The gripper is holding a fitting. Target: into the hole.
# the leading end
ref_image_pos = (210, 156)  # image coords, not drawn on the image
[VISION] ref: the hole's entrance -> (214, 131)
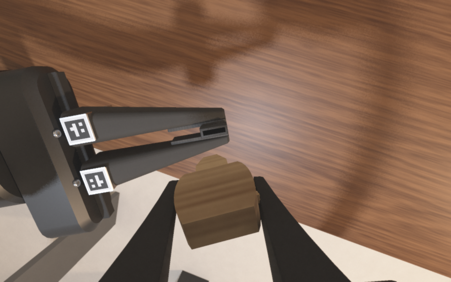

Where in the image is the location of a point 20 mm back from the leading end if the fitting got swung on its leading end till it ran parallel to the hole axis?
(208, 176)

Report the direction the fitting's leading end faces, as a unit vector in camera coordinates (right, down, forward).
[-0.14, -0.40, 0.91]

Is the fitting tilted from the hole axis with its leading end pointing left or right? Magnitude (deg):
6 deg left

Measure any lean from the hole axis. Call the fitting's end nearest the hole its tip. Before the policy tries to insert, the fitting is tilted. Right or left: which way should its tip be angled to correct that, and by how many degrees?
Right, 6 degrees

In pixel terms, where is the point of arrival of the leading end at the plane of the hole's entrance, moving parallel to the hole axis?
(211, 130)

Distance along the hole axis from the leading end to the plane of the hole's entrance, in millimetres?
Can't tell exactly from nearly end-on: probably 33 to 49 mm. A look from the side would settle it.

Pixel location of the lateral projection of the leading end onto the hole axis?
(213, 157)

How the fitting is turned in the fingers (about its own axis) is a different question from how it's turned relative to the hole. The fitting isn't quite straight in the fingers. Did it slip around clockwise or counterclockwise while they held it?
It slipped around counterclockwise, 10 degrees.

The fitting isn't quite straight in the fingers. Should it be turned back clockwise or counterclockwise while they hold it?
It should be turned back clockwise, 10 degrees.

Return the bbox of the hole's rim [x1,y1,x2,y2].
[202, 127, 225, 135]

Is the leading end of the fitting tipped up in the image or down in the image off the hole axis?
up

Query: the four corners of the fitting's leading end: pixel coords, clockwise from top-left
(203, 157), (216, 154), (217, 155), (203, 159)

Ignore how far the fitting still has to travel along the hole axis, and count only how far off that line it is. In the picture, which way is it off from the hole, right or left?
left

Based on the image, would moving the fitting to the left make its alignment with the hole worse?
Yes

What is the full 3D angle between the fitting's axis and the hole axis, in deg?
9
